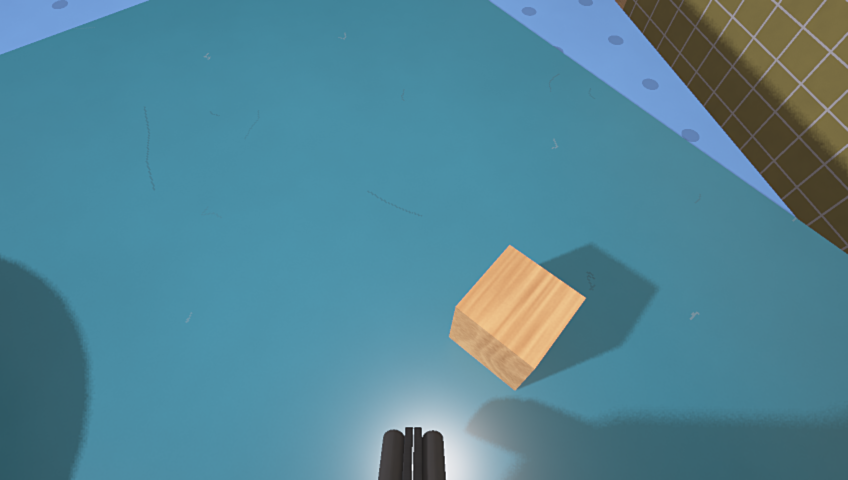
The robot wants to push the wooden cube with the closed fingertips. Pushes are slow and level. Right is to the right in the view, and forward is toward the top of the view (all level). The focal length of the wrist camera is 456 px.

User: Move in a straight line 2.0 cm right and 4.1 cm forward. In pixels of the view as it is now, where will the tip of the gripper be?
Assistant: (471, 316)

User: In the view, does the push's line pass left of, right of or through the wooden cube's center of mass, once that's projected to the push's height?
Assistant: Left of it

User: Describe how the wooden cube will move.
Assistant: It slides, and turns clockwise by about 15° (seen from above).
